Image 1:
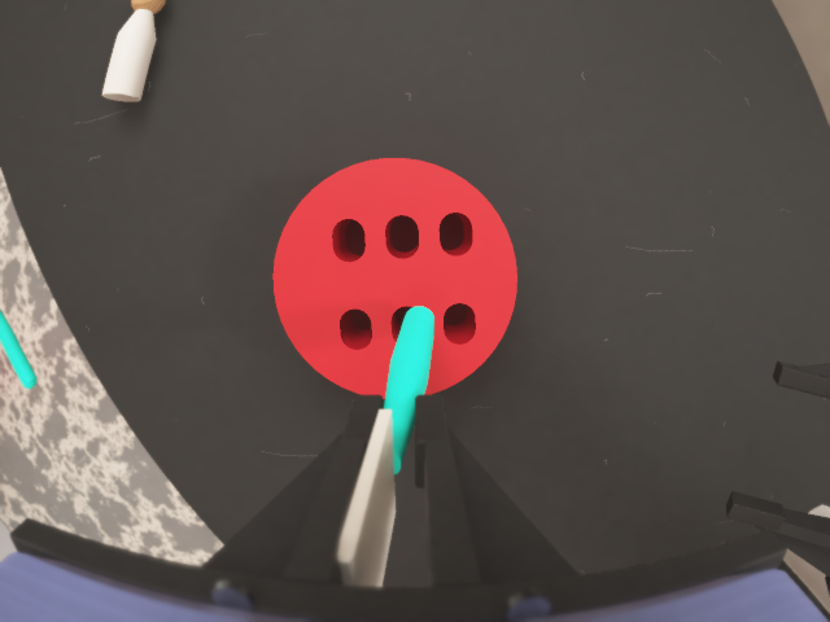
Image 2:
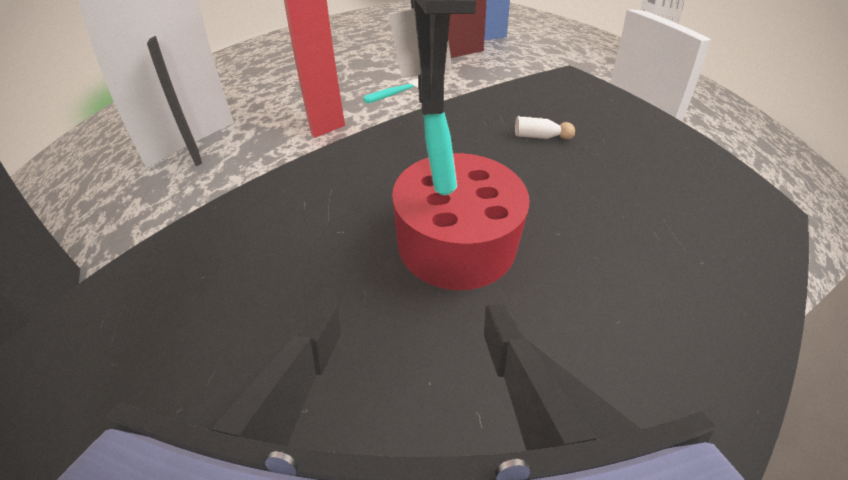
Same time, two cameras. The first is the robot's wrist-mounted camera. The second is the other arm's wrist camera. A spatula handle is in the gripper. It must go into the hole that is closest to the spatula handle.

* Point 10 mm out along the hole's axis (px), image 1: (407, 332)
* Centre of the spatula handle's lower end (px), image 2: (446, 191)
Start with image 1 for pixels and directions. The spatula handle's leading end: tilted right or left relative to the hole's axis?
Right
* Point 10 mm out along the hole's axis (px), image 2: (438, 188)
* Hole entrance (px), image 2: (438, 198)
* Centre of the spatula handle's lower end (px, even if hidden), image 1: (420, 321)
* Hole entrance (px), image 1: (407, 326)
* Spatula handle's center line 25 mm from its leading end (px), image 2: (441, 162)
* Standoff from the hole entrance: 1.09 cm
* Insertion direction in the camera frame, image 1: [0.00, -0.21, 0.98]
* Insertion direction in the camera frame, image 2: [0.02, 0.67, 0.75]
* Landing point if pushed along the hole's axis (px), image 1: (420, 316)
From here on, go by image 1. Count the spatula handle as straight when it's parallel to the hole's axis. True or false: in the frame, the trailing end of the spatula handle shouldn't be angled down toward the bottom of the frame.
True
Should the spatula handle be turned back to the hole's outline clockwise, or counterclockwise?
counterclockwise
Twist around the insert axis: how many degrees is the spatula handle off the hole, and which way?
3°, clockwise
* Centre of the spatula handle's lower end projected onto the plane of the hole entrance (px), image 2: (445, 202)
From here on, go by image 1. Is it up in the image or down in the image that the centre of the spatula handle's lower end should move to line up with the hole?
Down
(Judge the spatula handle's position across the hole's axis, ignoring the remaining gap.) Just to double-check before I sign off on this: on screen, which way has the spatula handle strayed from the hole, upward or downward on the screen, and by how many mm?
Upward, 4.8 mm
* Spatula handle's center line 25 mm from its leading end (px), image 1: (414, 347)
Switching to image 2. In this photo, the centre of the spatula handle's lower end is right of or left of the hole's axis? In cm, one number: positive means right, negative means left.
0.57
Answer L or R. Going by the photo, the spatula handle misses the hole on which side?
R
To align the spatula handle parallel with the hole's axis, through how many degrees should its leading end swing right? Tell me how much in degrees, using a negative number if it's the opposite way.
-9
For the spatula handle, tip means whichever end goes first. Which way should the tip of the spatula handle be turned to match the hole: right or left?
Left
